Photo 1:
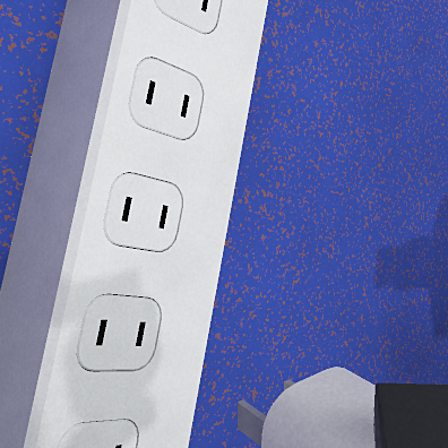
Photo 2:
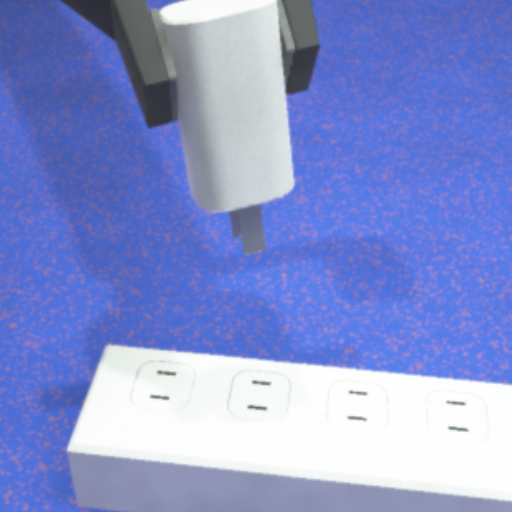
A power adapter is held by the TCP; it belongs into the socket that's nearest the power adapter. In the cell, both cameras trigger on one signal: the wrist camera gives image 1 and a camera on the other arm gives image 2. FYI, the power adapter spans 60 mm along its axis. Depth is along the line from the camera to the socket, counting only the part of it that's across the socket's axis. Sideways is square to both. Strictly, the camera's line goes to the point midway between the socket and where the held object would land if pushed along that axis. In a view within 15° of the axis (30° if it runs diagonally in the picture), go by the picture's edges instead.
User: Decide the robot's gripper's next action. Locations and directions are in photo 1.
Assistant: Swing the power adapter's back end 11.9° toward the top of the picture and 3.8° to the far side, pivoting on its leading end. Roll it 21.4° clockwise, as seen from its back end. Move the power adapter 6.0 mm toward the top of the picture. Then push it straight in.
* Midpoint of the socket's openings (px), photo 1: (121, 333)
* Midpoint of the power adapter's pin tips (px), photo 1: (263, 402)
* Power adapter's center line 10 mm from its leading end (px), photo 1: (291, 422)
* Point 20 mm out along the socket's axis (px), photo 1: (168, 346)
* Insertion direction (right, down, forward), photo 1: [-0.80, -0.02, 0.60]
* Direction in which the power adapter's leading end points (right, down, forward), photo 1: [-0.69, -0.18, 0.70]
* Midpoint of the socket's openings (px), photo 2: (259, 395)
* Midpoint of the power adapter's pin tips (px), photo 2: (249, 243)
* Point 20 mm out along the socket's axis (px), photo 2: (262, 348)
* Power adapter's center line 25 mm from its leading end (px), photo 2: (236, 154)
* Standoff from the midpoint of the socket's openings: 55.6 mm
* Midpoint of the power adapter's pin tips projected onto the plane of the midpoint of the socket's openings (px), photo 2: (242, 390)
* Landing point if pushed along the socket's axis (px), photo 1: (113, 355)
